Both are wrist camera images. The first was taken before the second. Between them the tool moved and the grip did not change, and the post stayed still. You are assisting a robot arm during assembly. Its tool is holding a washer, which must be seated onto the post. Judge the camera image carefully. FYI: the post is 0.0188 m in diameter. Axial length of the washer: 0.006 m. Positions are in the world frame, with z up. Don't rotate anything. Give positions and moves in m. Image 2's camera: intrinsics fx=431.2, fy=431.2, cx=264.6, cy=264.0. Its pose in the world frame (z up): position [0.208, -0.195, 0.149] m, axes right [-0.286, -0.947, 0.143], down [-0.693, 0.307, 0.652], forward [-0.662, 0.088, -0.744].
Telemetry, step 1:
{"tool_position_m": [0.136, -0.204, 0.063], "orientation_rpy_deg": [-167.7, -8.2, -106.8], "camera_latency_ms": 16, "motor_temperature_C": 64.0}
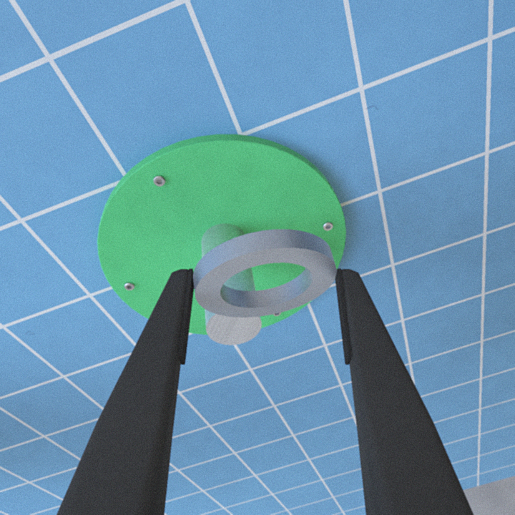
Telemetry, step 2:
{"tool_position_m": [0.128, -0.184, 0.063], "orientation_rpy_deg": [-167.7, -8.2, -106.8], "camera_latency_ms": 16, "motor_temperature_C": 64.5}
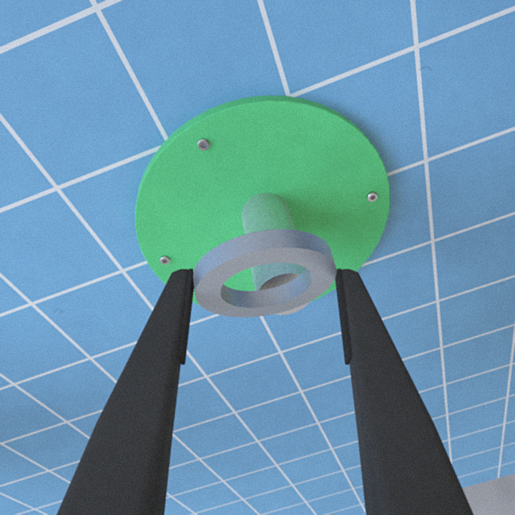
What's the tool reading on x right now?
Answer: 0.128 m
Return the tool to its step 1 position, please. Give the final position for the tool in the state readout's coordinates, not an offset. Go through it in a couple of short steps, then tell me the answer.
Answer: Now at [0.128, -0.184, 0.063]
Move by [0.008, -0.020, 0.000]
x: 0.128 + 0.008 = 0.136
y: -0.184 - 0.020 = -0.204
z: 0.063 + 0.000 = 0.063
Answer: [0.136, -0.204, 0.063]
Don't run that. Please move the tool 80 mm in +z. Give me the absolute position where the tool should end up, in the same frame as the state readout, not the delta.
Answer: [0.128, -0.184, 0.143]
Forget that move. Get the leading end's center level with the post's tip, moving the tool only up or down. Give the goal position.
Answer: [0.128, -0.184, 0.055]
